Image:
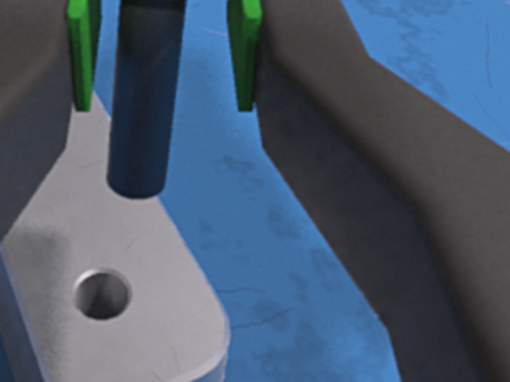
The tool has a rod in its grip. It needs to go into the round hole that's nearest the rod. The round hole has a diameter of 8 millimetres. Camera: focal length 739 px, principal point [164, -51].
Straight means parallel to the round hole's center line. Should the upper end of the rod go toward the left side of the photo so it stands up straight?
Yes
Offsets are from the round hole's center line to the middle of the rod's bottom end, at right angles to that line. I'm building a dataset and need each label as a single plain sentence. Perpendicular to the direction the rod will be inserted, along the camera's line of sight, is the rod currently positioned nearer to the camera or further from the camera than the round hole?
It is positioned nearer to the camera.
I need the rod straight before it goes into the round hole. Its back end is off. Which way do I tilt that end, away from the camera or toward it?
Toward the camera.
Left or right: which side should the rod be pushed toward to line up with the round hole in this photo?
left
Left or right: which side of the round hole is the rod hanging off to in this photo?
right
